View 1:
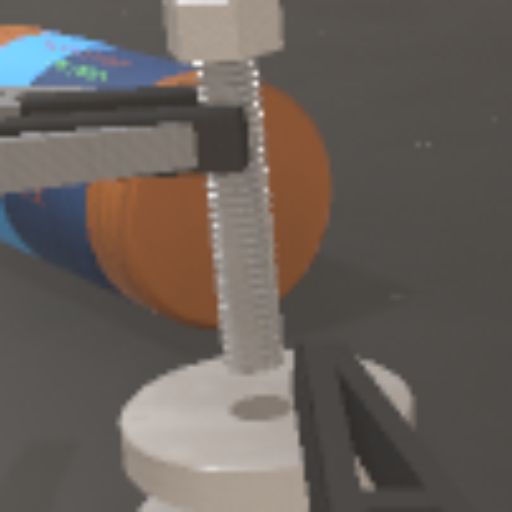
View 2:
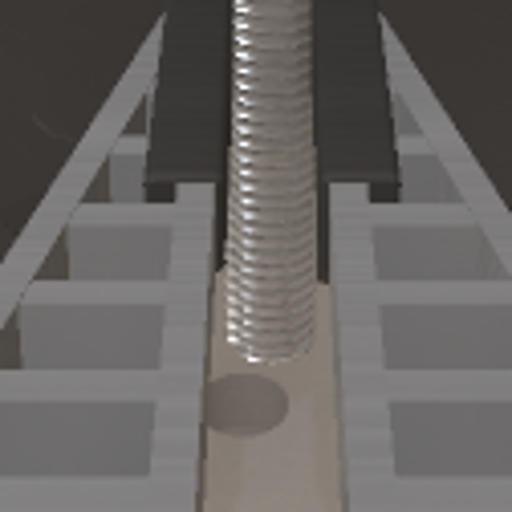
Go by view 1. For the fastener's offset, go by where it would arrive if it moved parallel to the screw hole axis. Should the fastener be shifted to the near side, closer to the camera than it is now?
No

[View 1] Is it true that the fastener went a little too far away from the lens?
No

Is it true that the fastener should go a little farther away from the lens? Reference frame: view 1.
Yes
